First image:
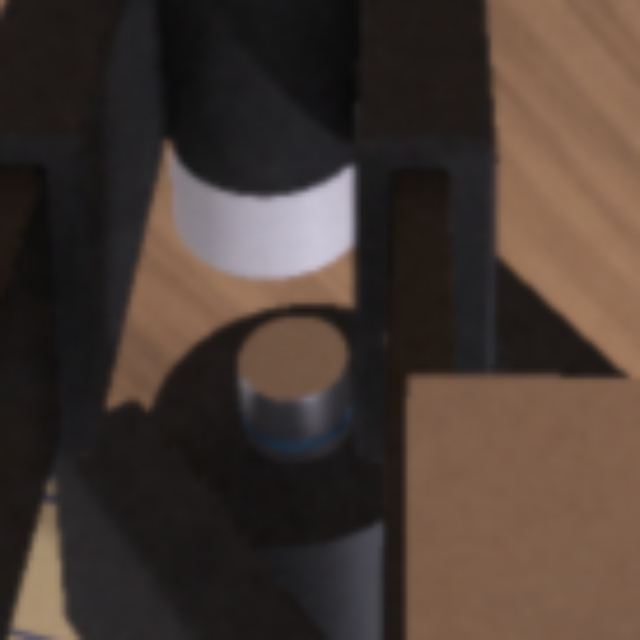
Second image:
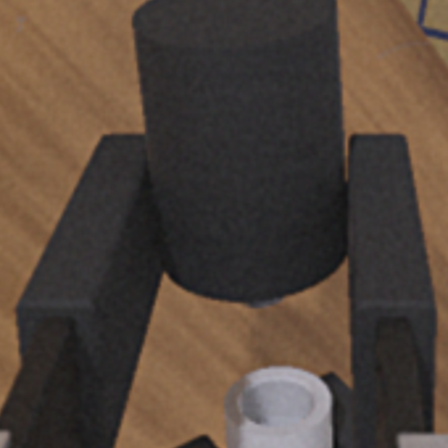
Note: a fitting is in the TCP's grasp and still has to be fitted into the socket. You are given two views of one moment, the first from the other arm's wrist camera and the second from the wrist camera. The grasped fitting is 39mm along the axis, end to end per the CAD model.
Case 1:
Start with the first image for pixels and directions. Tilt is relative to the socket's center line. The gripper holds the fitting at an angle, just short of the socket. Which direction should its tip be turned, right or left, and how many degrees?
Right, 3 degrees

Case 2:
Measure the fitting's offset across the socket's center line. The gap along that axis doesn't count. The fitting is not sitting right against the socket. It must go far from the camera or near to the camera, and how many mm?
Near to the camera, by 1.5 mm.

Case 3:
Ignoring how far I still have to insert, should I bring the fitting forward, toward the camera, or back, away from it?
I should bring it forward.
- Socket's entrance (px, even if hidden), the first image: [271, 206]
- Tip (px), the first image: [293, 357]
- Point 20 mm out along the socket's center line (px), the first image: [278, 400]
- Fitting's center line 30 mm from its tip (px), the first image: [318, 616]
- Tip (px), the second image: [259, 288]
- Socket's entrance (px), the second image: [277, 400]
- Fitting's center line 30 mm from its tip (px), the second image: [241, 79]
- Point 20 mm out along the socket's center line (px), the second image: [272, 270]
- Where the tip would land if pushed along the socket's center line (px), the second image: [263, 397]
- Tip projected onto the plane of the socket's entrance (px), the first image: [288, 192]

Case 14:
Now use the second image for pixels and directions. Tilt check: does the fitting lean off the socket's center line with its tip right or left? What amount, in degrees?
Right, 2°

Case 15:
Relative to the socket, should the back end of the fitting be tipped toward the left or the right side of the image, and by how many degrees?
Toward the right side, 2 degrees

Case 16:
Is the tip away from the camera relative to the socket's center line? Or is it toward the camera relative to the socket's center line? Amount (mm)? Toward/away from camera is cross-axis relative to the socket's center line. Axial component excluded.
Away, 0.7 mm
